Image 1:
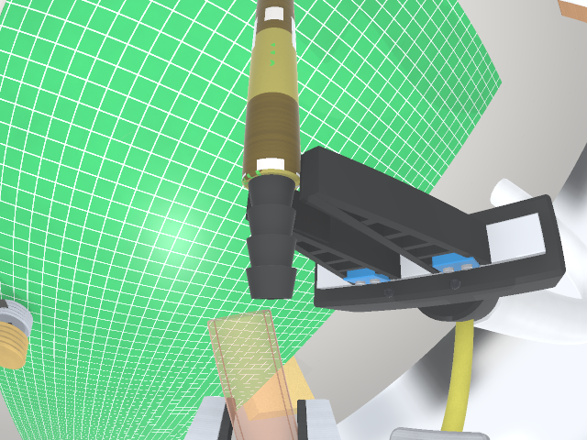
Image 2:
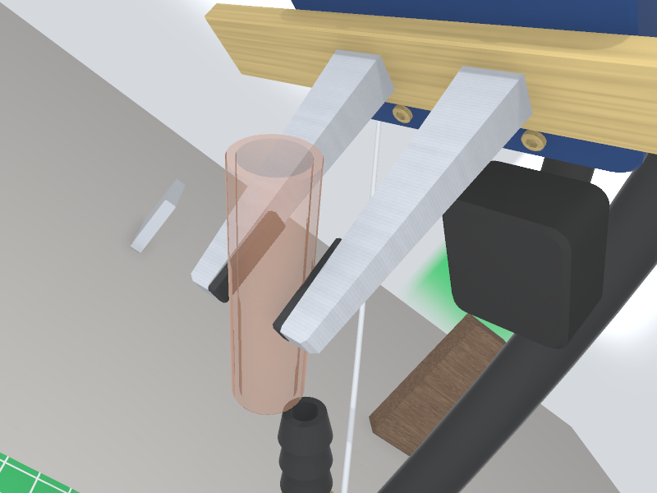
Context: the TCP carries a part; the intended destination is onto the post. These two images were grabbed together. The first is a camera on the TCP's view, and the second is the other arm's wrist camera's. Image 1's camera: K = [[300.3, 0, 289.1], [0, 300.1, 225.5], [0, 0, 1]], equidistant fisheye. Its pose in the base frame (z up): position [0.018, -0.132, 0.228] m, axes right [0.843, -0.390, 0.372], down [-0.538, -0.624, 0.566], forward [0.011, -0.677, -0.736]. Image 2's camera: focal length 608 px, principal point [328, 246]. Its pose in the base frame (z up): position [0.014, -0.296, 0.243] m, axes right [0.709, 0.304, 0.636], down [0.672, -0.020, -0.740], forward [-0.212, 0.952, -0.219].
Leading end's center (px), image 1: [238, 315]
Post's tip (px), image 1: [271, 298]
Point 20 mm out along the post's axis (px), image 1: [272, 388]
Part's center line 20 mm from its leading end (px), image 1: [257, 397]
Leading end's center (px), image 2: [268, 385]
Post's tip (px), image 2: [304, 411]
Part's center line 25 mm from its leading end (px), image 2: [271, 293]
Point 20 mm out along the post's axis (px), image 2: [302, 327]
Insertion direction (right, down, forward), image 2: [0.00, 0.89, 0.45]
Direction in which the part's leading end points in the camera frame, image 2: [-0.08, 0.79, 0.61]
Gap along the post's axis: 3.8 mm
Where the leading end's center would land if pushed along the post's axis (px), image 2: [269, 400]
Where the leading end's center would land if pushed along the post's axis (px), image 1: [238, 299]

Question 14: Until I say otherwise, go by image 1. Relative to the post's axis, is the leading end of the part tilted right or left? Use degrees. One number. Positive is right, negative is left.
-11

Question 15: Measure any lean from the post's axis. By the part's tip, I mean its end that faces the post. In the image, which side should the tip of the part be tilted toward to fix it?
Right

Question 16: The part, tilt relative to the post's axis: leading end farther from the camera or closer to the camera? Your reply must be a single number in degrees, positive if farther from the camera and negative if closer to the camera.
-4

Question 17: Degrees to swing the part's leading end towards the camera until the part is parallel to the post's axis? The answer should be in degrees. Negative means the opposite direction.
-4

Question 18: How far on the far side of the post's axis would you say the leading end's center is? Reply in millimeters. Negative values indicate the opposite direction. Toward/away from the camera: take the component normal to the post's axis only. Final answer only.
3.6

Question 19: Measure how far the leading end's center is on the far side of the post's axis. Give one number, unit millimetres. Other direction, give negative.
3.6
